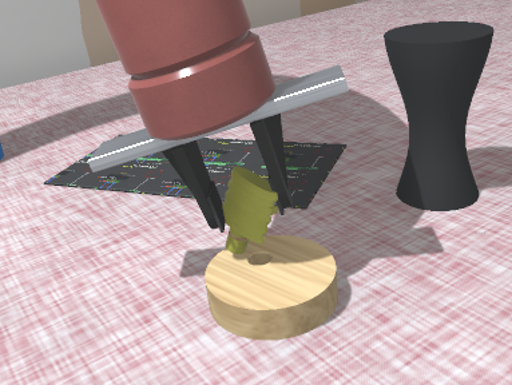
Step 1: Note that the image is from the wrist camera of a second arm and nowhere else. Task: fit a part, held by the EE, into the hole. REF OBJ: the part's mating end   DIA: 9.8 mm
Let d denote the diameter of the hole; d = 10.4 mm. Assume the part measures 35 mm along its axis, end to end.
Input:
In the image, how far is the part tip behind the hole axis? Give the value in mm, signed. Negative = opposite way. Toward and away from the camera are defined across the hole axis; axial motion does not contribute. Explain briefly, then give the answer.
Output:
Tip at (235, 247), hole at (259, 258)
Gap along the axis ≈ 4.2 mm
Pushed straight in, it lands at (236, 256)
Its miss has a component of 5.1 px away from the viewer
Scale that way ≈ 1.2 px/mm
Offset = 5.1 / 1.2 = 4.2 mm
So: 4.2
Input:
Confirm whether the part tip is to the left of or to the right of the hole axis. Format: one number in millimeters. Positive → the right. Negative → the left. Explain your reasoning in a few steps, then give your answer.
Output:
Tip at (235, 247), hole at (259, 258)
Gap along the axis ≈ 4.2 mm
Pushed straight in, it lands at (236, 256)
Its miss has a component of 22.4 px to the left
Scale that way ≈ 2.24 px/mm
Offset = 22.4 / 2.24 = 10.0 mm
So: -10.0
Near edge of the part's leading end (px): (236, 253)
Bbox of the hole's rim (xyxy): [248, 252, 271, 264]
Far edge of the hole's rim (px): (258, 252)
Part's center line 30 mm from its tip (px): (252, 190)
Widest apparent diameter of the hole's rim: 23 px
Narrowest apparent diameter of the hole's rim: 13 px
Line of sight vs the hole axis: 58°
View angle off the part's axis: 58°
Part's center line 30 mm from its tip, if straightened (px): (227, 187)
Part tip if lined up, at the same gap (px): (258, 250)
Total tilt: 21°
